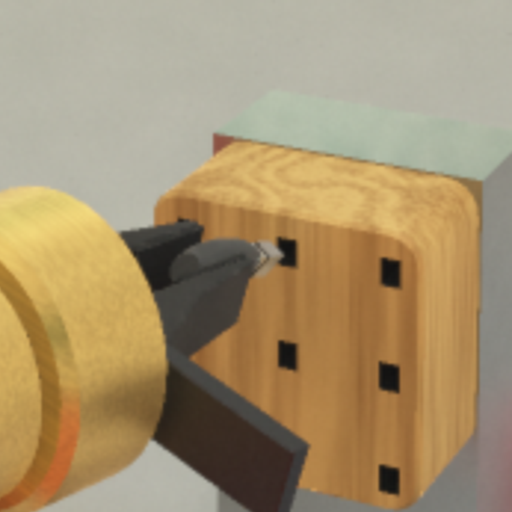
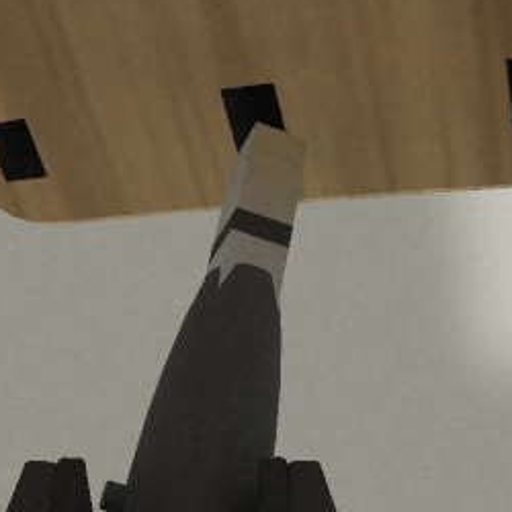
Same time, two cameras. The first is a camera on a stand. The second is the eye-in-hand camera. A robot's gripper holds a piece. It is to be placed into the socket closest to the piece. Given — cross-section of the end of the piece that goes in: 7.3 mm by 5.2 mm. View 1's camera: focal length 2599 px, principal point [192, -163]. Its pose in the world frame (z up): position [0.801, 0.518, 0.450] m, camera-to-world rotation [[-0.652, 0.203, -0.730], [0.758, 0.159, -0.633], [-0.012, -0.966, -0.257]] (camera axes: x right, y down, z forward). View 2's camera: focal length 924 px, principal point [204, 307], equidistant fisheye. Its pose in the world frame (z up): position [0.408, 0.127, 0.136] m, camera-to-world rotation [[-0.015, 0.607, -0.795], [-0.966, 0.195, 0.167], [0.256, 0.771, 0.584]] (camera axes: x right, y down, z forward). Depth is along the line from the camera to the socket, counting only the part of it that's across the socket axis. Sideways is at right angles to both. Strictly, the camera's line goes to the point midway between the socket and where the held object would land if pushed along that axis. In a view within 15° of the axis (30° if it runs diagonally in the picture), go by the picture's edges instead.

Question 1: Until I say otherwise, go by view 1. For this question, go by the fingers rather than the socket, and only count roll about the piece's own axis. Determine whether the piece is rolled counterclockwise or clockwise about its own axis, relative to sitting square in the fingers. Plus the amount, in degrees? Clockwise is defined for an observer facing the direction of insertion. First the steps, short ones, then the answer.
Across its leading end, its midline runs from [261, 250] to [274, 265]
Square in the fingers, that would run from [259, 253] to [276, 263]
So it's rolled about 17° clockwise
Answer: 17° clockwise

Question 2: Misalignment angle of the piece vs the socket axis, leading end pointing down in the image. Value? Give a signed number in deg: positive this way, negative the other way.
11

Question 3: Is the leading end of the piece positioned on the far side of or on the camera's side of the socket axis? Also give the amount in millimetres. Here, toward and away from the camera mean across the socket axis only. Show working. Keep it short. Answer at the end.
View 1: leading end at [267, 258], socket at [287, 252]
View 2: leading end at [269, 151], socket at [255, 119]
Let g be the gap along the axis, d the offset away from view 1's camera, and s the offset downward in view 1
s ≈ -2.2 mm
In view 1 it looks 4.6 mm out along the axis: 0.56 g + 0.83 d = 4.6
In view 2 it looks 2.2 mm out along the axis: 0.51 g - 0.84 d - 0.16 s = 2.2
Solving: g = 6.0 mm, d = 1.5 mm
Answer: 1.5 mm to the far side

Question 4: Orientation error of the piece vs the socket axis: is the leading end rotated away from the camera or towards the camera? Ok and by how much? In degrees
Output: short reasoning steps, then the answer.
Leading end at [267, 258]
50 mm back along its center line: [194, 267]
If it were straight, that would be at [176, 336]
The difference has a component of 50.4 px towards the camera
At about 3.42 px/mm, that's 50.4 / 3.42 = 14.7 mm
Its back end leans asin(14.7 / 50) = 17° that way, so its leading end points away from the camera
Answer: 17° away

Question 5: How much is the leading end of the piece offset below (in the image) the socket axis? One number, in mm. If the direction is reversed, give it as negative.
-2.2

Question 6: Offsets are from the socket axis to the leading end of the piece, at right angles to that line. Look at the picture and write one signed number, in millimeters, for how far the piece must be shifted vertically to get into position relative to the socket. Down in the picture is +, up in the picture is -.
+2.2 mm

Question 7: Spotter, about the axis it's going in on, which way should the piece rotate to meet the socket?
Counterclockwise
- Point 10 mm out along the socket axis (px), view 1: [270, 267]
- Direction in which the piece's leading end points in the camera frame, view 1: [0.37, 0.11, 0.92]
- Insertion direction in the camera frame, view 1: [0.46, -0.23, 0.86]
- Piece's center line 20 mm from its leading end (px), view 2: [230, 334]
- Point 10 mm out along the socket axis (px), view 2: [234, 170]
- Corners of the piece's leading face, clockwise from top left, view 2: [256, 120], [308, 139], [281, 179], [232, 162]
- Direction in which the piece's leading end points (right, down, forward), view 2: [0.20, -0.86, 0.46]
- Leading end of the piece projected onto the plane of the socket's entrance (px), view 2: [280, 121]
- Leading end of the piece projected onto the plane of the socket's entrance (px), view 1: [278, 249]
